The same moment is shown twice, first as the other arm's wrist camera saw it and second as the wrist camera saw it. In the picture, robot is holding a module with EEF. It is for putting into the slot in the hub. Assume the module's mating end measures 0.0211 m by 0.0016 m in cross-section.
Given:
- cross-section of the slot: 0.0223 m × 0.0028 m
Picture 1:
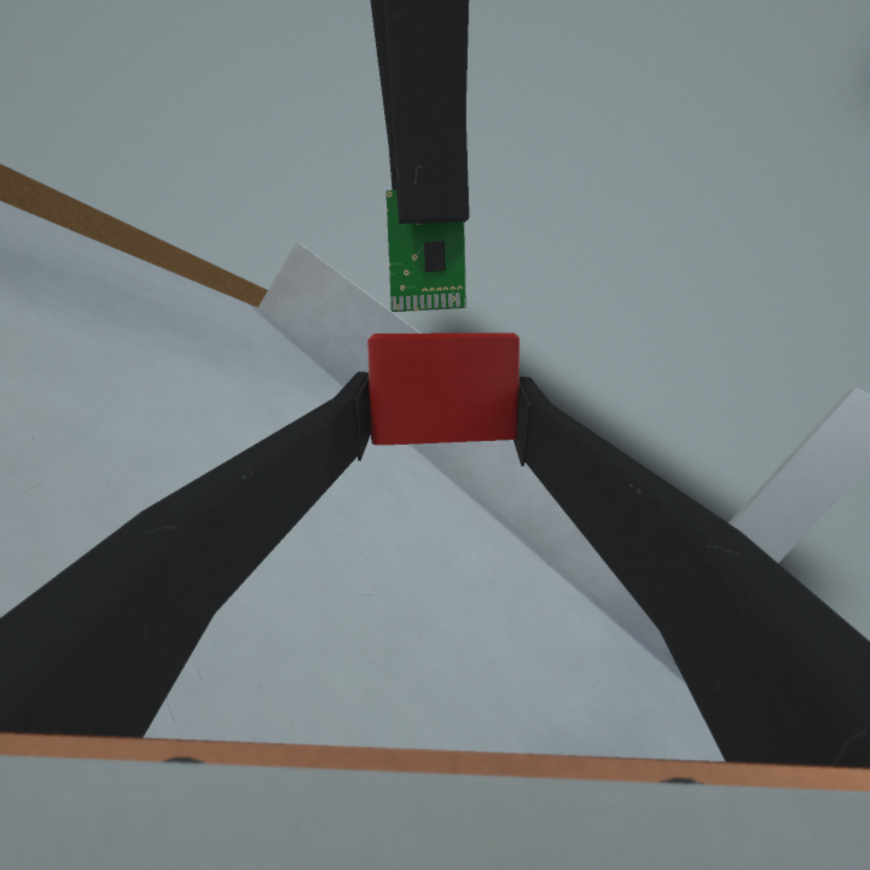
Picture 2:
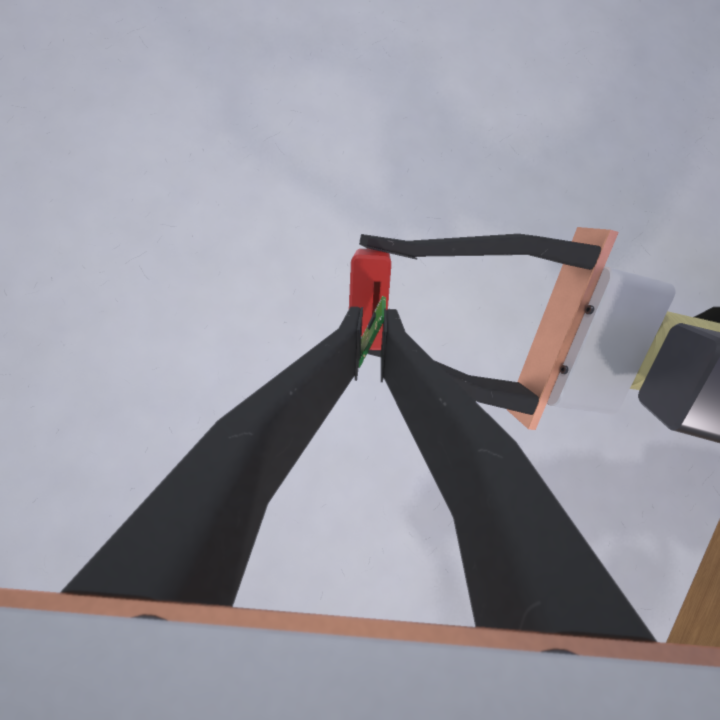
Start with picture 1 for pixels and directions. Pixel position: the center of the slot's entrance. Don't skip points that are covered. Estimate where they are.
[441, 333]
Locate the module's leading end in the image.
[428, 310]
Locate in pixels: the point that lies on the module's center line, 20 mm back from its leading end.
[425, 234]
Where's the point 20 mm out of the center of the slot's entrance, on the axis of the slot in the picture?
[440, 258]
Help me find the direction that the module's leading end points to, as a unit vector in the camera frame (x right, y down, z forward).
[0.03, 0.99, 0.16]
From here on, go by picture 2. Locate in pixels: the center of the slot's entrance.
[375, 307]
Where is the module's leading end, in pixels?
[372, 318]
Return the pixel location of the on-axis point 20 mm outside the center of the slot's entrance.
[375, 319]
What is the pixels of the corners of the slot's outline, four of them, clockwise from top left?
[374, 281], [380, 281], [377, 331], [370, 331]
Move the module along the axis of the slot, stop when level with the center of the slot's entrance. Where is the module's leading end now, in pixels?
[373, 314]
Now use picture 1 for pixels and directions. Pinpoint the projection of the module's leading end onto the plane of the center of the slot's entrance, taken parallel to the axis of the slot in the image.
[428, 333]
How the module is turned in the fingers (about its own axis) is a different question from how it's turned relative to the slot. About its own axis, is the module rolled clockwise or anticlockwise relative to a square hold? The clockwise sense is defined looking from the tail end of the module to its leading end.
clockwise
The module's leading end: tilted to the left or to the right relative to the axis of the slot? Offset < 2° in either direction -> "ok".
ok
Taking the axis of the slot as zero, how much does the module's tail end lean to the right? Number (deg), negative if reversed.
-1
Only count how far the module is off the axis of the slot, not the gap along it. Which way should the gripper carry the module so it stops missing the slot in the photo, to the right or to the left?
It should carry it to the right.
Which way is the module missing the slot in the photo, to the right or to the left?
It's missing it to the left.
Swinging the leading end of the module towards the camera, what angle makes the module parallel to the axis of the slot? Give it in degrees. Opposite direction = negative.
0
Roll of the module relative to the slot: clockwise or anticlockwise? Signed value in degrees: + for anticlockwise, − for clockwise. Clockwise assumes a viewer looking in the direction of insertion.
-22
